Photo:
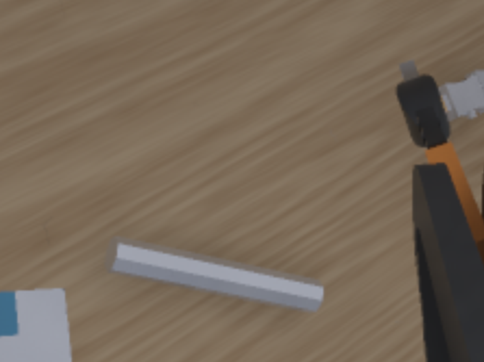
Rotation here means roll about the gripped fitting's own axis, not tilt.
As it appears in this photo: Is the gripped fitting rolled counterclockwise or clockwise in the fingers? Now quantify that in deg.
15° counterclockwise
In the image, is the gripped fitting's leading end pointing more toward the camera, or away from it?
Away
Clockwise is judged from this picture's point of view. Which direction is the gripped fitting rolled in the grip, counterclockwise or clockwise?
Counterclockwise
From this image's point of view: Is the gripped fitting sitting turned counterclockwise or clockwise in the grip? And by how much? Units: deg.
15° counterclockwise
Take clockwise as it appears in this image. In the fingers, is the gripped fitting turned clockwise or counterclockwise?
Counterclockwise
